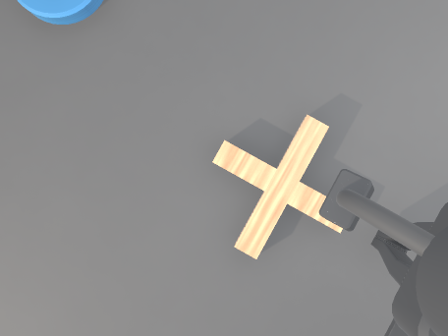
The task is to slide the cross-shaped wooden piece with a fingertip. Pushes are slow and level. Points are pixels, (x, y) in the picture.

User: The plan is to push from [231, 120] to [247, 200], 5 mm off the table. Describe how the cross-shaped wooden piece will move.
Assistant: It slides, and turns counterclockwise by about 40° (seen from above).
